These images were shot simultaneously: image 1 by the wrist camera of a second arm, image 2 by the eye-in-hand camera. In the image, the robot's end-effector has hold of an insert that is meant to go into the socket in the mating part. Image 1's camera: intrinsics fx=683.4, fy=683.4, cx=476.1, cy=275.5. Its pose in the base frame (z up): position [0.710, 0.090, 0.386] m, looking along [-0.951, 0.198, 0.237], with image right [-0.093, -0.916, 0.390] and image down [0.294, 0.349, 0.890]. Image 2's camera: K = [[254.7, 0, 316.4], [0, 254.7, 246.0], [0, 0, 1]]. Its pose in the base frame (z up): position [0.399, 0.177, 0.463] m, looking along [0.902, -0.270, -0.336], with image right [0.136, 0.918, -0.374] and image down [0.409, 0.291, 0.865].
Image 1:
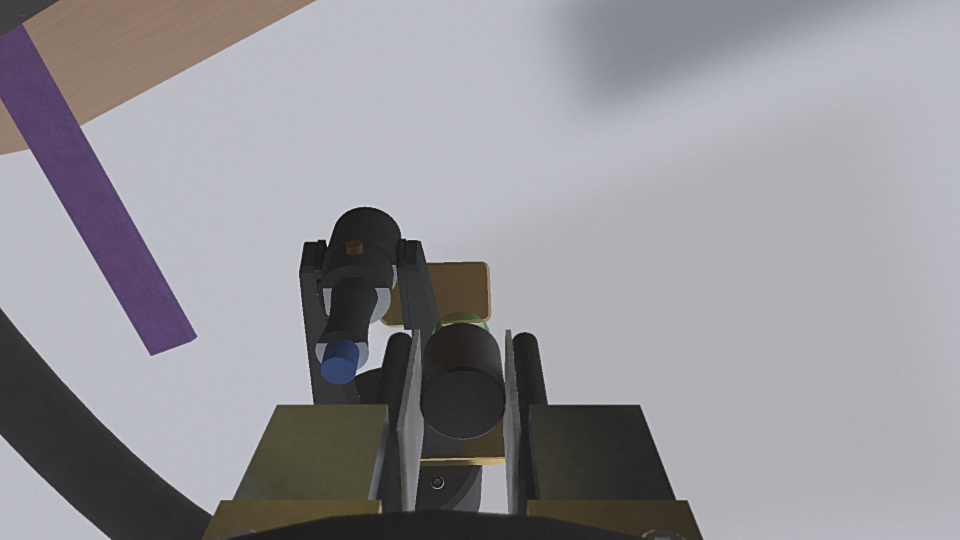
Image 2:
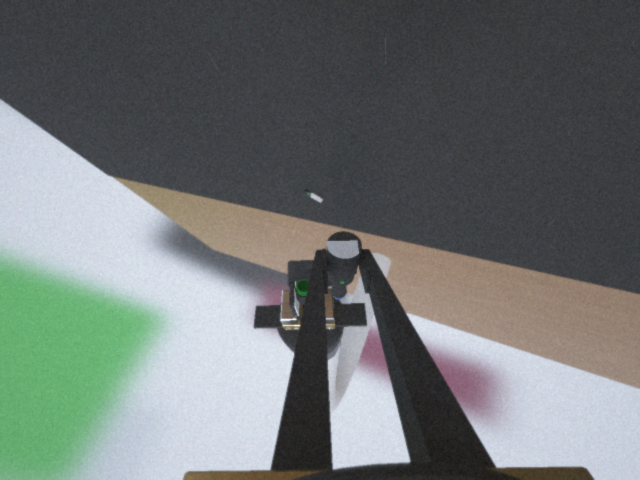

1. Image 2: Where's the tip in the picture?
(338, 295)
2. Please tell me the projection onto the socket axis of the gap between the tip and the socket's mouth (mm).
3.0
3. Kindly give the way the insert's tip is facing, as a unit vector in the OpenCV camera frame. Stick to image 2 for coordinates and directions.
[0.01, 0.62, 0.78]
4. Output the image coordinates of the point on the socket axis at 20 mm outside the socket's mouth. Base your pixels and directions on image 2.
(302, 274)
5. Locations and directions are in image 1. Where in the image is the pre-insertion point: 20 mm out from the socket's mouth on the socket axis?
(460, 294)
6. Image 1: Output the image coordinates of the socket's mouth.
(461, 336)
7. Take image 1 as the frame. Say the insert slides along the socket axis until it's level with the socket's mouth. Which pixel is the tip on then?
(335, 378)
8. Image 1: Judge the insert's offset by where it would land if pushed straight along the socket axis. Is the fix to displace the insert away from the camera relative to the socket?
No
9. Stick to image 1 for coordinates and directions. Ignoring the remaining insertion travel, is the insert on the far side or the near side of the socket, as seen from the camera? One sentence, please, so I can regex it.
It is on the far side.
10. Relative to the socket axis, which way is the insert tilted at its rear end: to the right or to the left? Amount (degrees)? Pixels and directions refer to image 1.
1.3° left
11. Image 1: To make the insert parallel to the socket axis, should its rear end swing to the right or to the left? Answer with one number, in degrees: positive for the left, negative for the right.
-1.3
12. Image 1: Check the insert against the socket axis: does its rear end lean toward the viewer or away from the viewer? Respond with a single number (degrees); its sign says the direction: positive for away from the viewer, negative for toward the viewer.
-7.5
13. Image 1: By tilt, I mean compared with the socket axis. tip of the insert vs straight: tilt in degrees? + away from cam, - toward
+7.5°
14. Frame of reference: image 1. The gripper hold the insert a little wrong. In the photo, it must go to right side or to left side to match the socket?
Right side
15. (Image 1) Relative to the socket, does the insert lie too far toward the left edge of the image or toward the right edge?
It lies too far toward the left edge.
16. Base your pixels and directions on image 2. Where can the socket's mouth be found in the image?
(303, 285)
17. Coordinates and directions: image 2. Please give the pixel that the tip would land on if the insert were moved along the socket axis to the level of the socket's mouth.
(338, 296)
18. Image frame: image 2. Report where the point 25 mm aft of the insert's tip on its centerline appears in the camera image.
(340, 277)
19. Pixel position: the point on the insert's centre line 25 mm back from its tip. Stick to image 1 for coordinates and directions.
(352, 304)
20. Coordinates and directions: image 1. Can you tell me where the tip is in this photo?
(338, 371)
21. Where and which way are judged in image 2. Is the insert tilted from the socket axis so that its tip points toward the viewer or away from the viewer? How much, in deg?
7.6° toward
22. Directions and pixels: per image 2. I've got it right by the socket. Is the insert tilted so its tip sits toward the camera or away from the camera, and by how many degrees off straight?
Tip toward the camera, 7.6°
